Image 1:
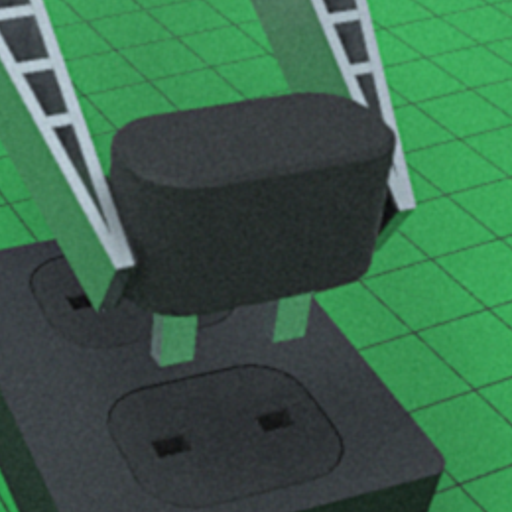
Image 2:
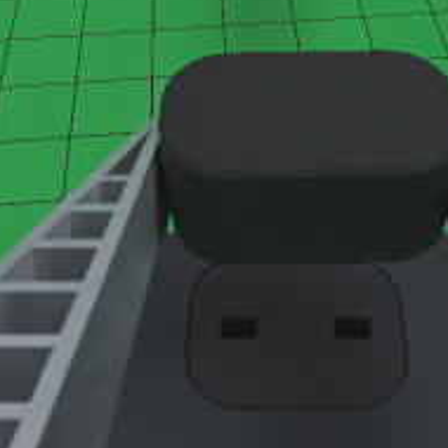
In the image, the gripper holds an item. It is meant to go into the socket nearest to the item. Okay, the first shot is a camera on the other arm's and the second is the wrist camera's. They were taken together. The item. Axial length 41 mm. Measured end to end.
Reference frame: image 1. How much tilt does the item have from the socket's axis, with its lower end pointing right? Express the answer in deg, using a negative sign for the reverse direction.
2

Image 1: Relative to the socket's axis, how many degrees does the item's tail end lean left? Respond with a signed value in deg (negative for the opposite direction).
2

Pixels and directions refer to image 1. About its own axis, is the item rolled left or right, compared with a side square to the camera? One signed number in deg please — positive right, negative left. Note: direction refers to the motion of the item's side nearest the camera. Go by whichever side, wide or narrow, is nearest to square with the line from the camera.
30

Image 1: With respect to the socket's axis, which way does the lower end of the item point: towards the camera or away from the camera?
Towards
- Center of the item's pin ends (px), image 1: (228, 347)
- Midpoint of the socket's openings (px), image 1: (224, 432)
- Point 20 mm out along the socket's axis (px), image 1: (237, 352)
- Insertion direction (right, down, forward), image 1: [-0.01, 0.70, 0.71]
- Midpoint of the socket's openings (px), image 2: (295, 326)
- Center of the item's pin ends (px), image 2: (308, 257)
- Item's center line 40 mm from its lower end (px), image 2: (308, 109)
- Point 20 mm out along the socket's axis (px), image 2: (296, 261)
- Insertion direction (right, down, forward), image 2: [0.02, 0.80, 0.60]
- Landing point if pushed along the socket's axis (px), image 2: (306, 327)
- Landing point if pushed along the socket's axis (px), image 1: (214, 433)
